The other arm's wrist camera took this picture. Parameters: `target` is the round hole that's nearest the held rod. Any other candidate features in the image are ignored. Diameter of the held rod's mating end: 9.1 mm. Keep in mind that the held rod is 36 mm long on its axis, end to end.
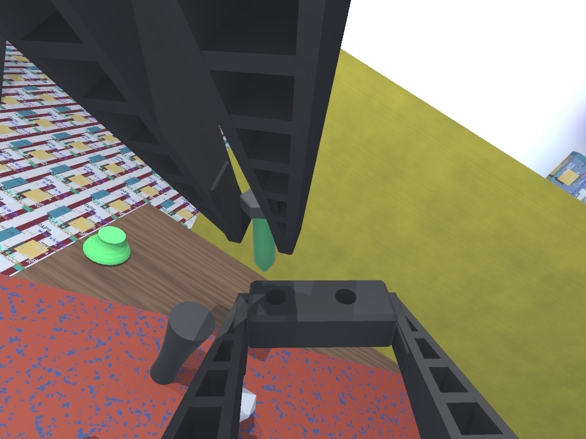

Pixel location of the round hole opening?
(275, 296)

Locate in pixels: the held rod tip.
(264, 269)

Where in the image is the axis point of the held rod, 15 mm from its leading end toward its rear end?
(264, 241)

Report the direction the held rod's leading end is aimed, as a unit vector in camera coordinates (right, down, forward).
[-0.04, 0.84, 0.55]

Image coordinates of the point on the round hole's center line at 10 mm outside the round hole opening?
(275, 278)

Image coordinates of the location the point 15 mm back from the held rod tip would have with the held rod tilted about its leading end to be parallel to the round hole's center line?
(263, 240)

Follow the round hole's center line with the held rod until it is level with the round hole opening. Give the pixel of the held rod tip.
(265, 287)

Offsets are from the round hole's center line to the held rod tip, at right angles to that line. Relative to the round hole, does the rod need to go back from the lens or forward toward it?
Forward toward the lens, 5.9 mm.

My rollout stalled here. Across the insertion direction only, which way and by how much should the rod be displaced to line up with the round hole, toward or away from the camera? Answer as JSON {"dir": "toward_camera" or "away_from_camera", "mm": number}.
{"dir": "toward_camera", "mm": 5.9}

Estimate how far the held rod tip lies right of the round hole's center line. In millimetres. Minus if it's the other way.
-4.6
